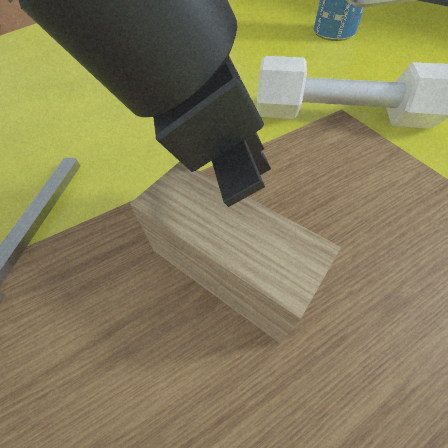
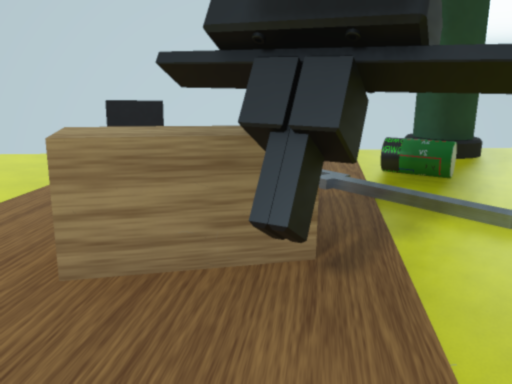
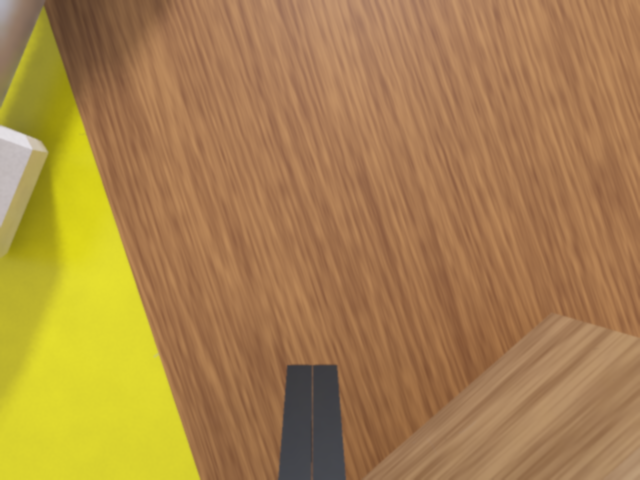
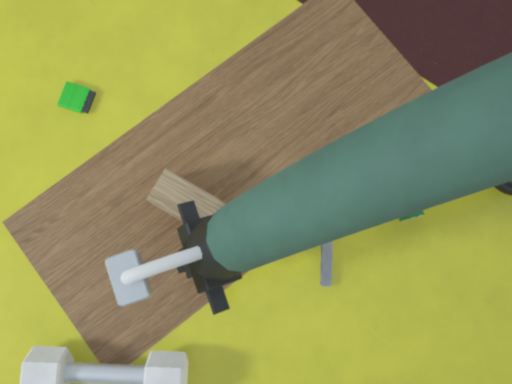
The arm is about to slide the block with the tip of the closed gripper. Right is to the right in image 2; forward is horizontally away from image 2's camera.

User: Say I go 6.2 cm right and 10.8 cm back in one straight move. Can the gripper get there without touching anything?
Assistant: No
